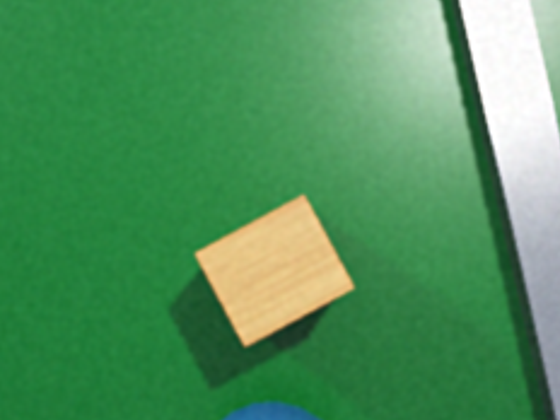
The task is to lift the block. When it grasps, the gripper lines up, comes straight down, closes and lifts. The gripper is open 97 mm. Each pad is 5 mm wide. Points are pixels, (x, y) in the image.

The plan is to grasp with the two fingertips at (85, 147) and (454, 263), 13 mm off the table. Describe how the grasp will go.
It slips out as the fingers close.
